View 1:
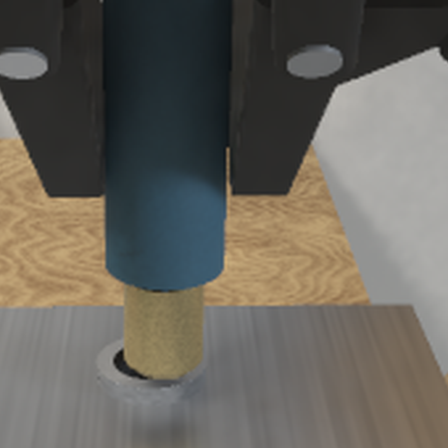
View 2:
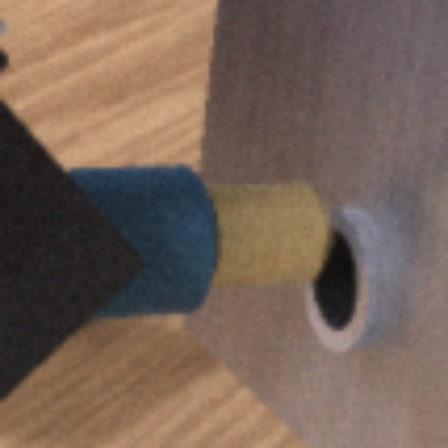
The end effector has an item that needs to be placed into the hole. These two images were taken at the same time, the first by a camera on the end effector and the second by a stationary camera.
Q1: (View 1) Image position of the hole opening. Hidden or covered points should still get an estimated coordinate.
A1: [151, 360]

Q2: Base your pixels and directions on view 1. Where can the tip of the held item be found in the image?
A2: [163, 365]

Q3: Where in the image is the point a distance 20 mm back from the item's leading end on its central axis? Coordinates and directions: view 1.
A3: [165, 217]

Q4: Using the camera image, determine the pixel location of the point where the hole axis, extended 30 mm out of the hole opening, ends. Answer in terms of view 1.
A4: [149, 136]

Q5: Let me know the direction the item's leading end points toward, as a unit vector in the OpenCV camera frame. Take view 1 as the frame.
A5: [-0.01, 0.91, 0.41]

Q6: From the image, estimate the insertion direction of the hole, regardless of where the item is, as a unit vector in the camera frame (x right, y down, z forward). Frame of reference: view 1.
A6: [0.01, 0.92, 0.40]

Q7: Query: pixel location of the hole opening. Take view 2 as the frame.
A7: [335, 279]

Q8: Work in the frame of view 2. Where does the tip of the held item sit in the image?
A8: [317, 232]

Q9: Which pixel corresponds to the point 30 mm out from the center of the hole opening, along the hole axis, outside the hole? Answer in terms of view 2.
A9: [46, 304]

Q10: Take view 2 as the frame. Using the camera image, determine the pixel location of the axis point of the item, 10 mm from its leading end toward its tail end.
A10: [223, 236]

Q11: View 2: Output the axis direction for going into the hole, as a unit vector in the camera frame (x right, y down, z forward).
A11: [0.86, -0.01, 0.51]

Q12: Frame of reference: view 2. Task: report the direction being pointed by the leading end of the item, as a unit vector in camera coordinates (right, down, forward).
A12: [0.87, 0.01, 0.50]

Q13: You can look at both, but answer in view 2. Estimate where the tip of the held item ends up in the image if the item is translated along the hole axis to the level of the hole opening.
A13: [333, 230]

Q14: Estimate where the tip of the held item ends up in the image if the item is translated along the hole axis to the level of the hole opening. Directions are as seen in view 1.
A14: [163, 378]

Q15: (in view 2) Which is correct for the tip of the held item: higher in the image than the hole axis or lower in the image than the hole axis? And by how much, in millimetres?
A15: 4.7 mm higher

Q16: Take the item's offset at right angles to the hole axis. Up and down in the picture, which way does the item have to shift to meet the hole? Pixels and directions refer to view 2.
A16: Down

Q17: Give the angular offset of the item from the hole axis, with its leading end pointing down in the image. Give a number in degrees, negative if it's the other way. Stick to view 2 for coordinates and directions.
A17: +1
